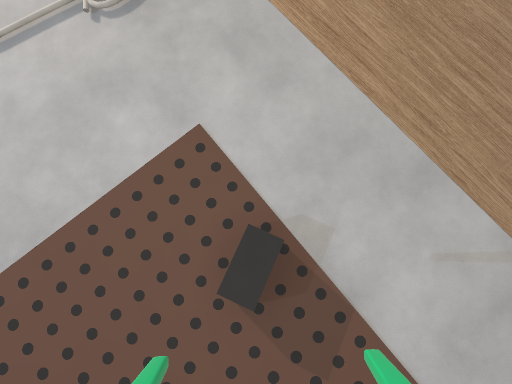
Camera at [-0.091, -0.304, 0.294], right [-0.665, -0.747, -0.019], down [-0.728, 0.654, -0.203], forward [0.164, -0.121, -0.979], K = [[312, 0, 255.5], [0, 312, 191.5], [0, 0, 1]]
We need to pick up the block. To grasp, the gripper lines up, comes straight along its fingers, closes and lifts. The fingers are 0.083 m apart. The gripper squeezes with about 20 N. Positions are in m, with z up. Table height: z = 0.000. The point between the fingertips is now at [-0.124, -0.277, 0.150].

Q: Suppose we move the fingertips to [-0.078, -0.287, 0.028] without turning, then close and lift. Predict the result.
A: It's held firmly, and lifts cleanly.
